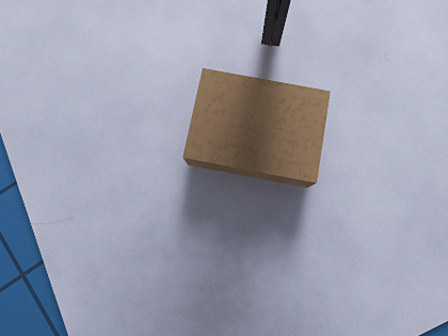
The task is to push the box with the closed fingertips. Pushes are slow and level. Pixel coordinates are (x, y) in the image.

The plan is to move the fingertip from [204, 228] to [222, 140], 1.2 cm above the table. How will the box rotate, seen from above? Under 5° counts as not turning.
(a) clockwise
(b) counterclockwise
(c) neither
a
